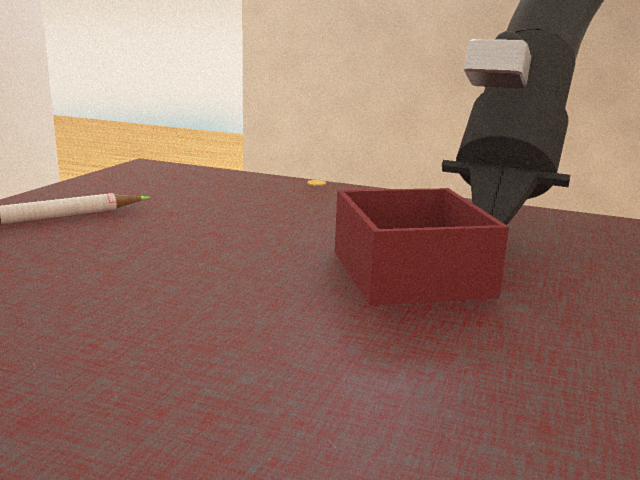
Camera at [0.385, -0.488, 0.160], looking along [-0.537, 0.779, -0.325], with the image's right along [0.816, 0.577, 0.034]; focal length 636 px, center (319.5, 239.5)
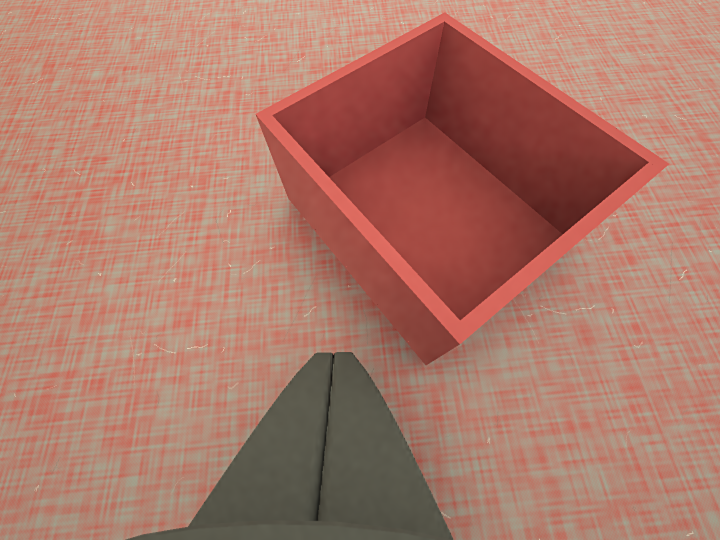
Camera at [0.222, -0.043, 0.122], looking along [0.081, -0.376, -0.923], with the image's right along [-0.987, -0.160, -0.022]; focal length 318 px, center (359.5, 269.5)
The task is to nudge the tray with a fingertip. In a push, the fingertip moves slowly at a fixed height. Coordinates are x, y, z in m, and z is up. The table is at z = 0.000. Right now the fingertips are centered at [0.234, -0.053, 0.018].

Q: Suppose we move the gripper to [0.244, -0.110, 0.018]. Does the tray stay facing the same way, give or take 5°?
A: No.
